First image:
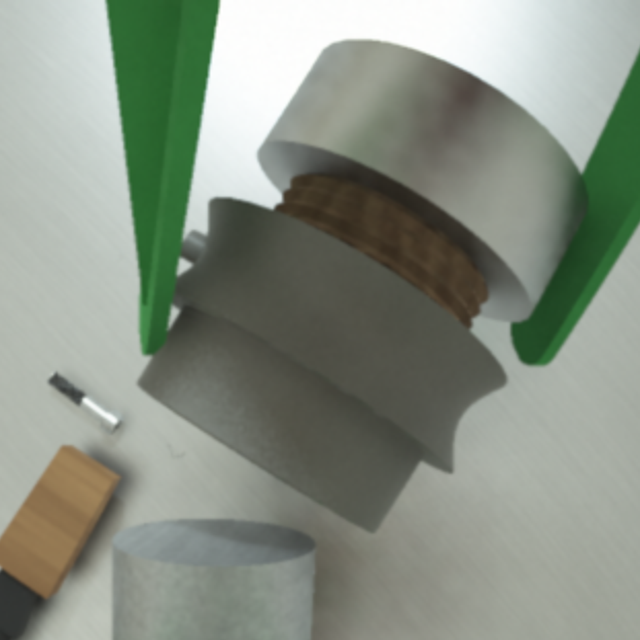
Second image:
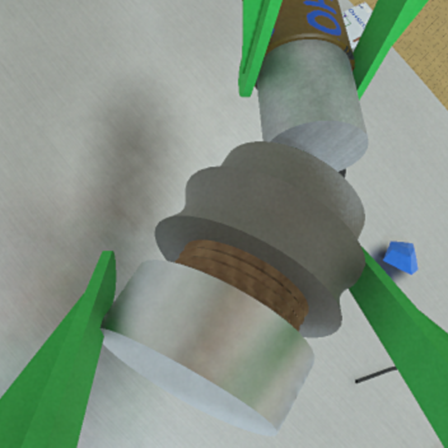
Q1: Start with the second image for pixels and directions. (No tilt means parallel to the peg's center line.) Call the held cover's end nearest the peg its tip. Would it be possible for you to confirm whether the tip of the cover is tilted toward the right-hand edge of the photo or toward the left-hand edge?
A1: It is tilted toward the right-hand edge.
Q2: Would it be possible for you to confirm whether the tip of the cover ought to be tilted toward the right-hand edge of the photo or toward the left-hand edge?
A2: It ought to be tilted toward the left-hand edge.
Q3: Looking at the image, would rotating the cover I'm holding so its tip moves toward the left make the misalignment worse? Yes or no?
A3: No
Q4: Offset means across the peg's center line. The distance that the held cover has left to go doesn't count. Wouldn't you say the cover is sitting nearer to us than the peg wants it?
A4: No
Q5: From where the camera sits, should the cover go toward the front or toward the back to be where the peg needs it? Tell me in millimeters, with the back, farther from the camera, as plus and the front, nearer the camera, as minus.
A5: -2.6 mm
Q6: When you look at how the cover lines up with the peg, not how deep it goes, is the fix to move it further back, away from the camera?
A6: No
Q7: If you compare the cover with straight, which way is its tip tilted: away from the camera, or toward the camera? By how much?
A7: Away from the camera, 11.7 degrees
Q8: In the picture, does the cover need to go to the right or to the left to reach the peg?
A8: It needs to go to the right.
